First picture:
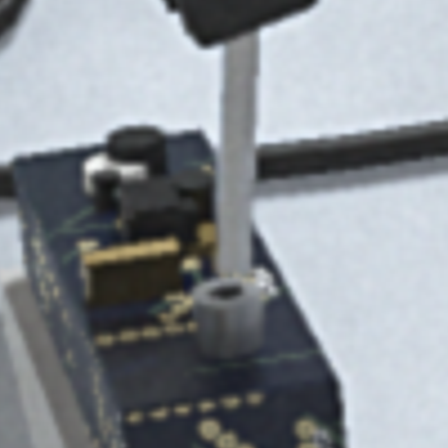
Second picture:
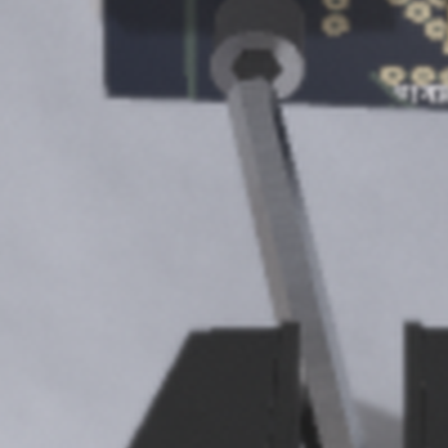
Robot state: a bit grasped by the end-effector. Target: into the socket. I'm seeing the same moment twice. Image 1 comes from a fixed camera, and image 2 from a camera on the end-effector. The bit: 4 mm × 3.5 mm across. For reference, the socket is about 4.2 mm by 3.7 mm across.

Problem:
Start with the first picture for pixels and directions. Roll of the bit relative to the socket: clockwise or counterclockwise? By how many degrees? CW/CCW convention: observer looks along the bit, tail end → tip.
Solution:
counterclockwise, 3.3°

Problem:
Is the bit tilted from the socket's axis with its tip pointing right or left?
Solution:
left

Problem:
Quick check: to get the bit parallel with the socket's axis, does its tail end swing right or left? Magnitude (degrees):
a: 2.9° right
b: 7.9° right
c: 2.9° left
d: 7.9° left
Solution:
d

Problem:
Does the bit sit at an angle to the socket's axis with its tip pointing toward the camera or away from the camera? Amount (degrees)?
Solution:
toward, 15.0°

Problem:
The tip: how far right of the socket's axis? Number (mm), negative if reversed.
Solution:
0.7

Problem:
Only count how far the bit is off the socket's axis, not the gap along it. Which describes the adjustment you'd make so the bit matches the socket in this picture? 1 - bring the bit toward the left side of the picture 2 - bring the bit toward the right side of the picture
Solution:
1
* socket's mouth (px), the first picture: (226, 292)
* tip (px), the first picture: (231, 273)
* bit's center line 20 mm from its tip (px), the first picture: (239, 81)
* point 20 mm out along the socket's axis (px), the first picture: (208, 112)
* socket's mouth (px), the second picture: (256, 68)
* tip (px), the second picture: (250, 92)
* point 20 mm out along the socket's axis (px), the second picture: (242, 251)
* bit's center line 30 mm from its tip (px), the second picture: (331, 434)
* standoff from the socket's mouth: 2.1 mm
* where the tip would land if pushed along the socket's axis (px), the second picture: (251, 74)
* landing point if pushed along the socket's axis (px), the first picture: (233, 292)
